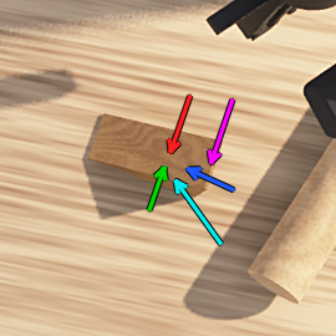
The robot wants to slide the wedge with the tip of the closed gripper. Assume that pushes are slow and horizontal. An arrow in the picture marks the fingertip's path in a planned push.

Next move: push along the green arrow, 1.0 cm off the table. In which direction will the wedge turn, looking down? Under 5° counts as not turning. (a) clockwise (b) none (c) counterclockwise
b
